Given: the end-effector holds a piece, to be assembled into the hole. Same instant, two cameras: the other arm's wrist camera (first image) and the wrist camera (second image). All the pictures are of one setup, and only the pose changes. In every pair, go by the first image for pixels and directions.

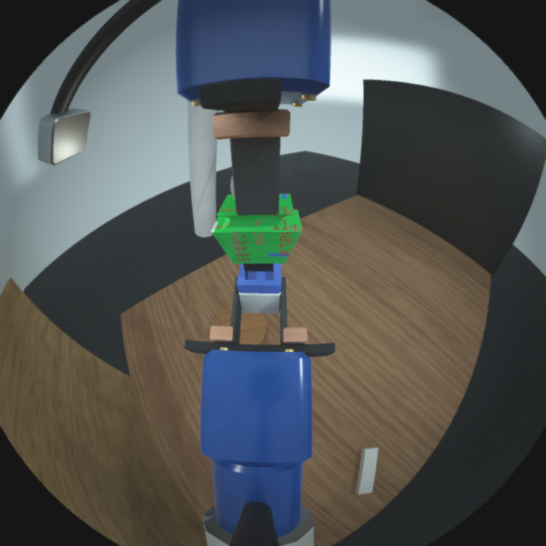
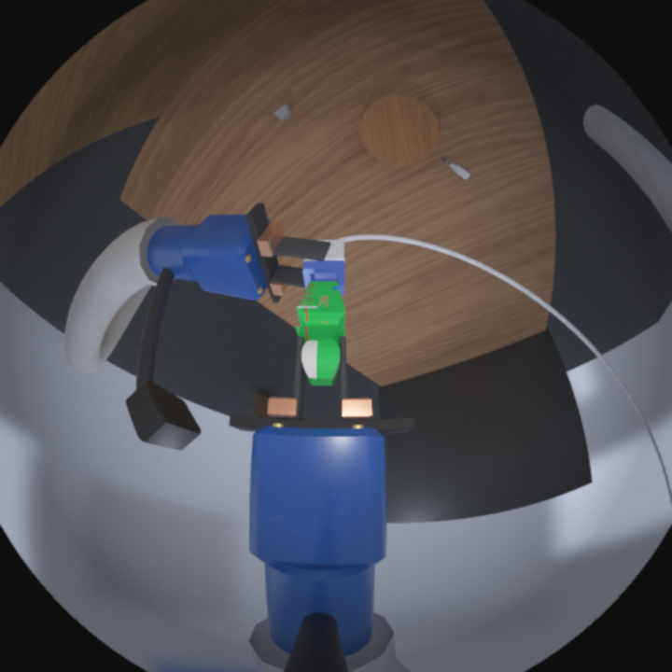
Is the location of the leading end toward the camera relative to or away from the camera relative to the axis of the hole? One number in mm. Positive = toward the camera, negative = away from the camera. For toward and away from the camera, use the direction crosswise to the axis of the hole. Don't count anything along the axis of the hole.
0.0
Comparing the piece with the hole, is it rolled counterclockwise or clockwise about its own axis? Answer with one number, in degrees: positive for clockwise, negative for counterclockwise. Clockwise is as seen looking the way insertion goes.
0
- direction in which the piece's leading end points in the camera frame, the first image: [-0.01, 0.71, 0.70]

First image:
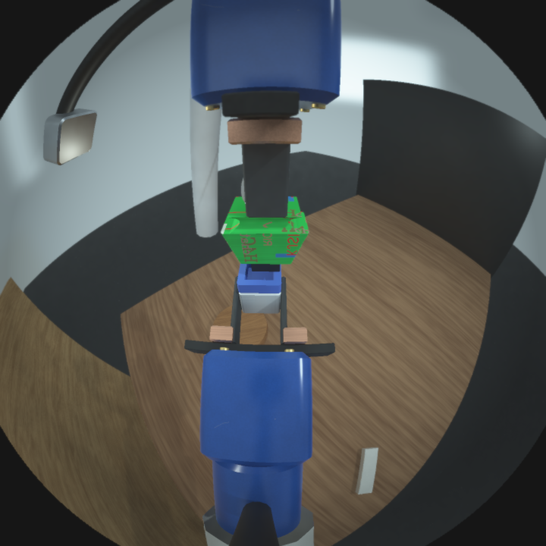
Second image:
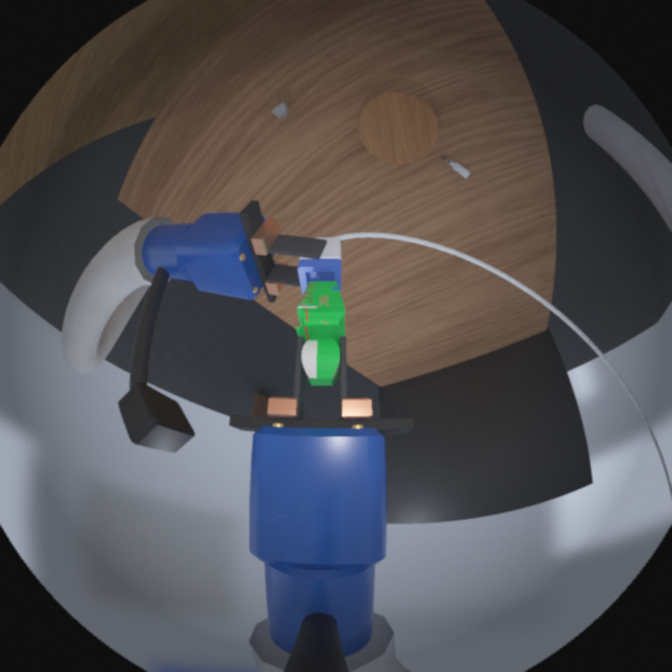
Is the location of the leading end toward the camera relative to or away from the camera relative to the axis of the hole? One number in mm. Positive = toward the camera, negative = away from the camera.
-2.2
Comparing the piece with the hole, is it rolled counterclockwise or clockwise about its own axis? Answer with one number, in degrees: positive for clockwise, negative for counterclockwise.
0
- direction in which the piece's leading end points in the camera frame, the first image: [-0.01, 0.71, 0.70]

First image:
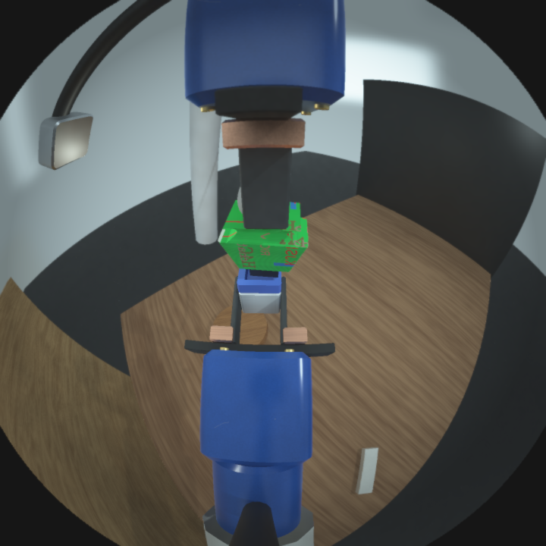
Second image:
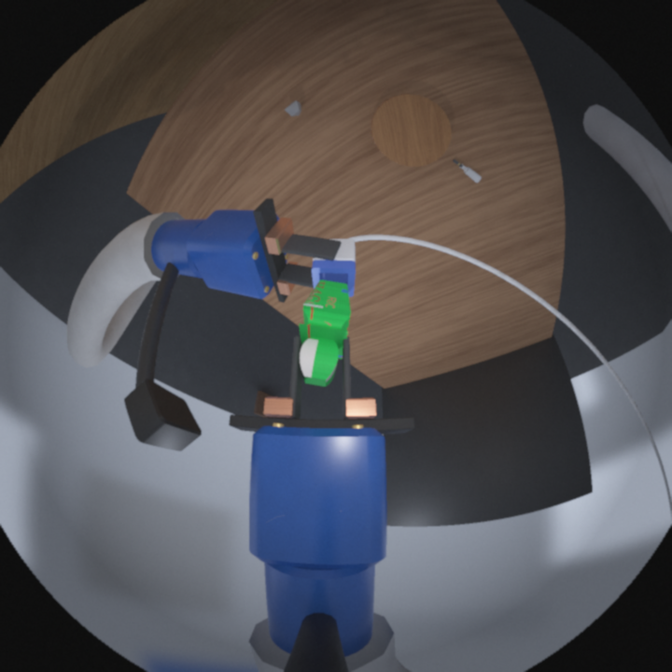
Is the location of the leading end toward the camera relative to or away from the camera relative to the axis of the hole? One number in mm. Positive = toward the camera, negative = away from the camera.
0.3
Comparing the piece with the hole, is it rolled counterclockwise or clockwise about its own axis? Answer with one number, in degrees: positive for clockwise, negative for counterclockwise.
4
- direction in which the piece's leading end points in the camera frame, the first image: [-0.01, 0.63, 0.78]

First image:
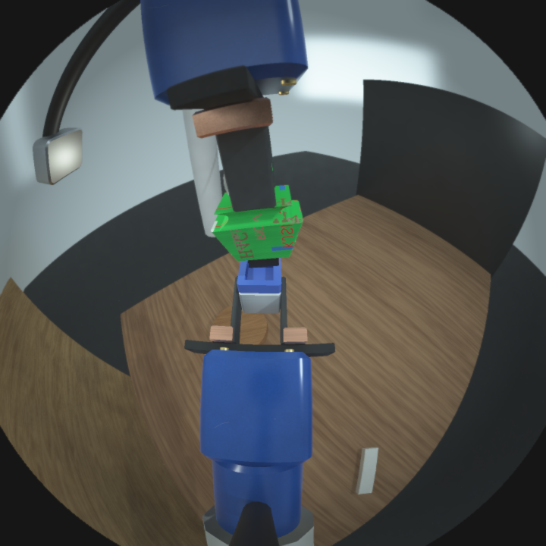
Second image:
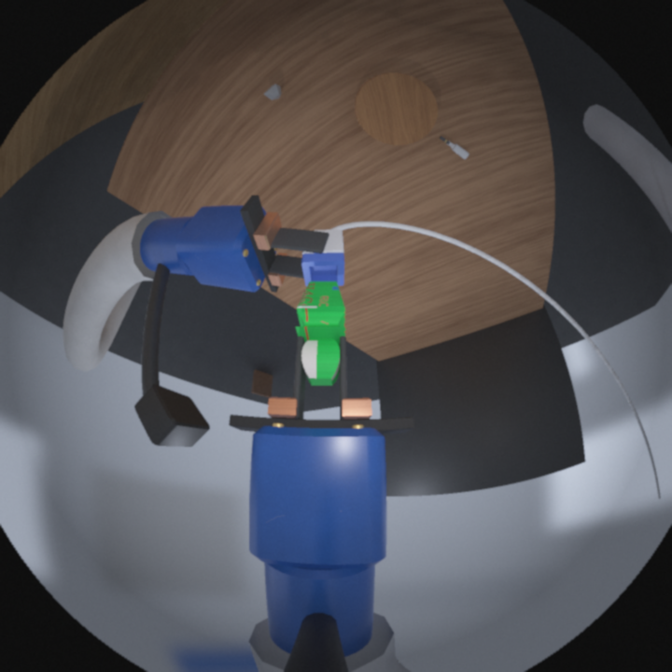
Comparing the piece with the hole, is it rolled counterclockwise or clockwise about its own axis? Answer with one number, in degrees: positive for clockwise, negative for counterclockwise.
0
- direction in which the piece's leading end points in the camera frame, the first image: [0.11, 0.69, 0.72]

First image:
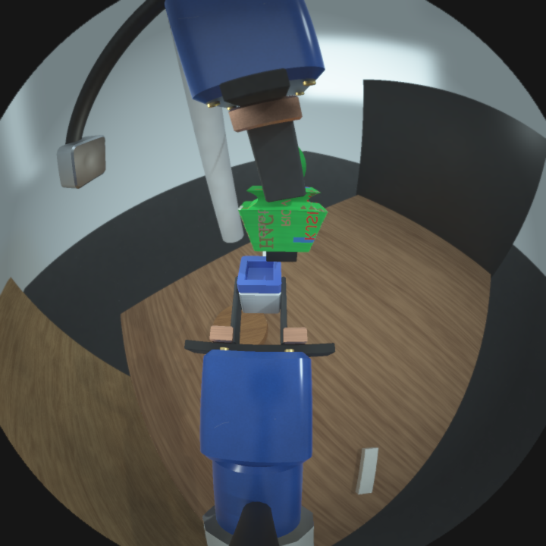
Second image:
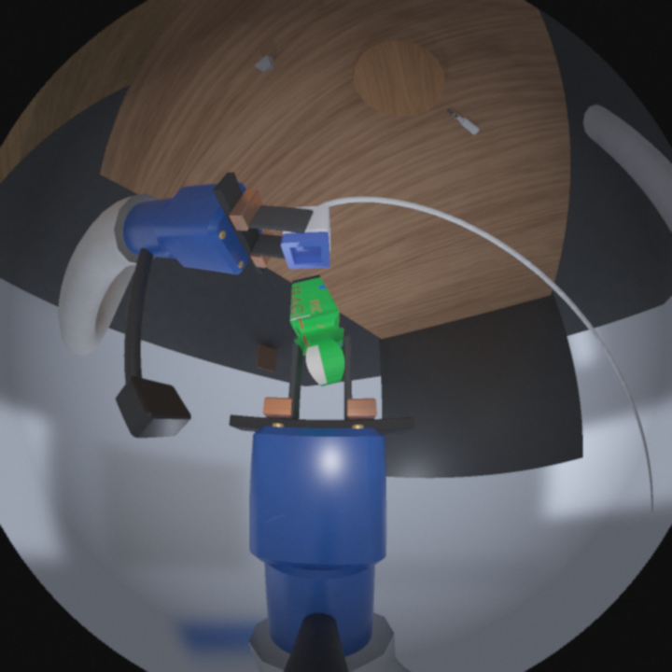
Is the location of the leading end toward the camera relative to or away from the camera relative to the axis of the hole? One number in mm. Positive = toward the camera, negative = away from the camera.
0.9
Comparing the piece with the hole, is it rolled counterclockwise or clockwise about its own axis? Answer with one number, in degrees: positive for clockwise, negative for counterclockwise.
1
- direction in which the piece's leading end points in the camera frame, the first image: [-0.01, 0.86, 0.51]

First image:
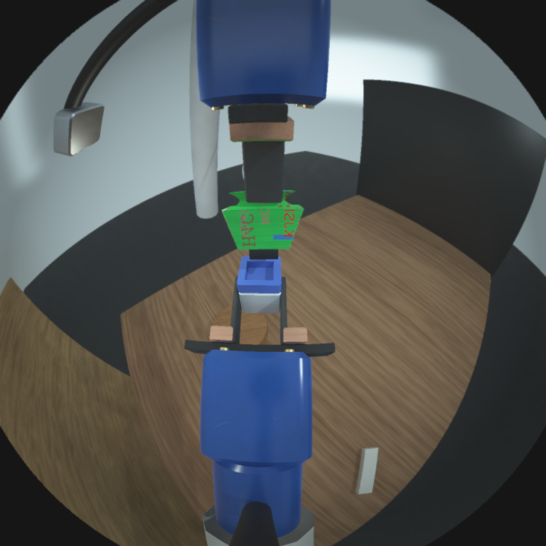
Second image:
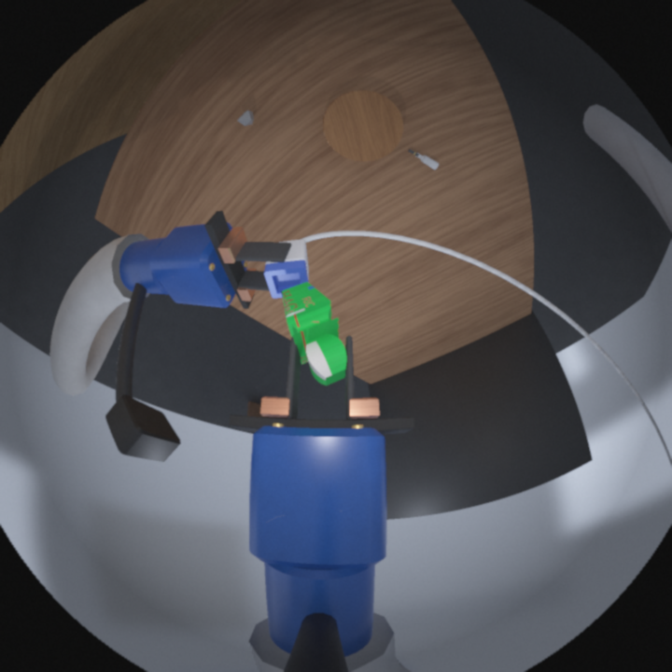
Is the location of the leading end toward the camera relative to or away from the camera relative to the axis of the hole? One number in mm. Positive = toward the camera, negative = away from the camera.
-4.5
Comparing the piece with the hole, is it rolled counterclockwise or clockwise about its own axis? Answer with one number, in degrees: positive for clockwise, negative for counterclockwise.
0
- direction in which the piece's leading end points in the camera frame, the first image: [0.01, 0.91, 0.42]
